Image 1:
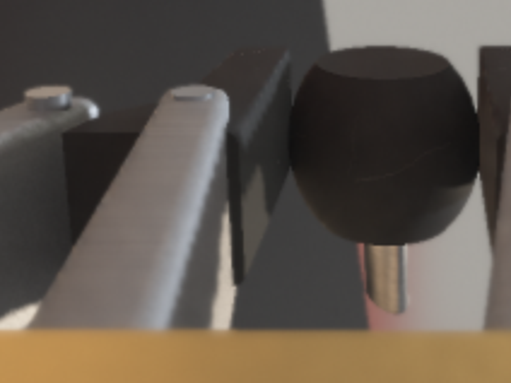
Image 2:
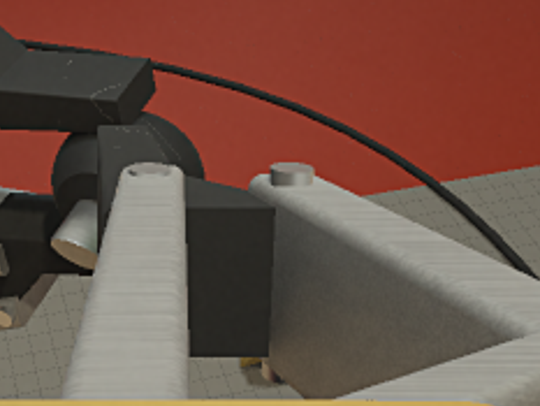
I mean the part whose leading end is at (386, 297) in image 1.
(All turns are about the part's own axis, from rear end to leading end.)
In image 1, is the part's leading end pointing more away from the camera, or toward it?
Away
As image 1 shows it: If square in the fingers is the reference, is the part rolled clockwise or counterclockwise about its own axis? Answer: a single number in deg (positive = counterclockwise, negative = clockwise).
24
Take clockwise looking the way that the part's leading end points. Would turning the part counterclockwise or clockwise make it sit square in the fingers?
Clockwise
